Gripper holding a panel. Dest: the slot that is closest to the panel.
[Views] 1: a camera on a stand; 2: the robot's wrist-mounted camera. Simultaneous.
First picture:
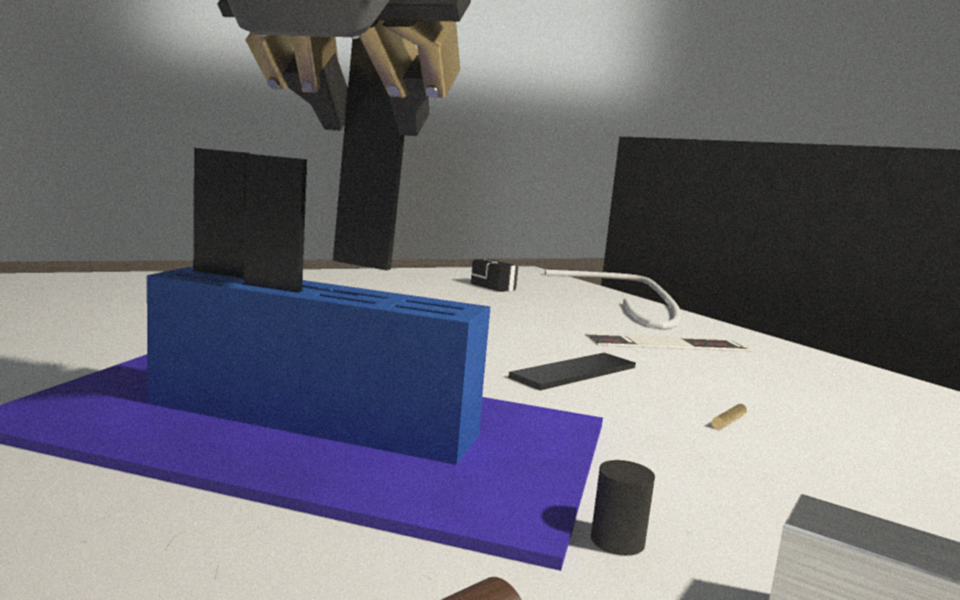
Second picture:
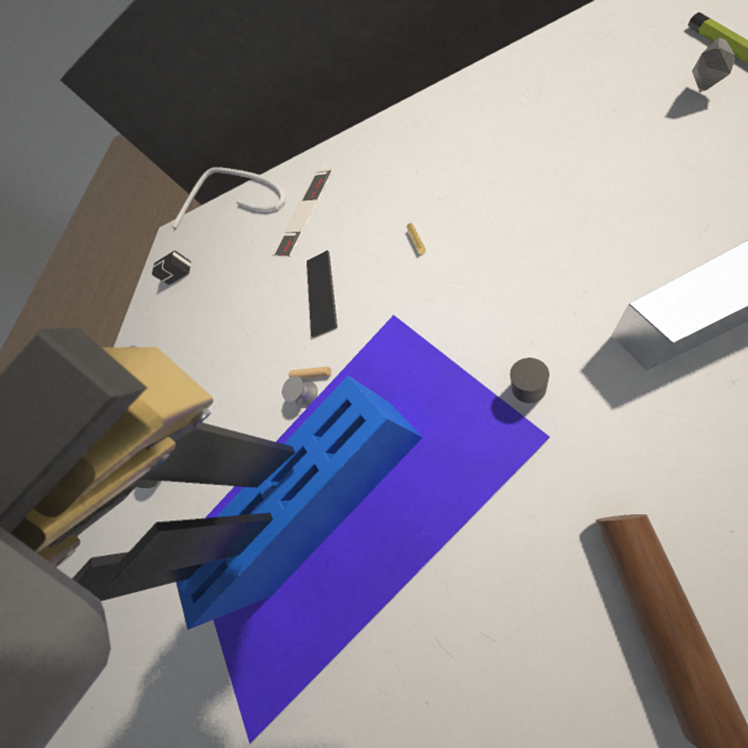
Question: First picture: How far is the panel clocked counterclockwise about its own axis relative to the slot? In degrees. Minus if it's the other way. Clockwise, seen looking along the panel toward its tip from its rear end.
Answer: -3.9
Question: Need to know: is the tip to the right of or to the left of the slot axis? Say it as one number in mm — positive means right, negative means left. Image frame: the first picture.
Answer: 0.5
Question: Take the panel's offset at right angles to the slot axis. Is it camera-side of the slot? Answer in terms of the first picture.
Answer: Yes.
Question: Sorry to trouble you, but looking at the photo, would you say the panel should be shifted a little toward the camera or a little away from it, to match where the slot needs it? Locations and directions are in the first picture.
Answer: away
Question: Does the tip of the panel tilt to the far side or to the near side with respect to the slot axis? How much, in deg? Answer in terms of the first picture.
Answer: Near side, 0.5°
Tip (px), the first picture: x=361, y=265
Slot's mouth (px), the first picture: x=358, y=293
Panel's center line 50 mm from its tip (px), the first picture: x=373, y=142
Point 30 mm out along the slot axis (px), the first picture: x=362, y=222
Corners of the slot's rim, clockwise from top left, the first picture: x=328, y=290, x=333, y=288, x=389, y=296, x=385, y=298
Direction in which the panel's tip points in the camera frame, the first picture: [-0.12, 0.97, 0.18]
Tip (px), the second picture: x=275, y=467
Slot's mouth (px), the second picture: x=287, y=467
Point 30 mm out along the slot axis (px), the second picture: x=240, y=462
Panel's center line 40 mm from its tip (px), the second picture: x=198, y=454
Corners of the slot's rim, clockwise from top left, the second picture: x=302, y=445, x=306, y=452, x=272, y=488, x=269, y=481
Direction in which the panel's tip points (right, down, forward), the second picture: [0.41, 0.38, 0.83]
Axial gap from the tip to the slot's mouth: 12.6 mm
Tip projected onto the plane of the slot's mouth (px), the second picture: x=292, y=468
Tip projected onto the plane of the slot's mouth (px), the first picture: x=359, y=295
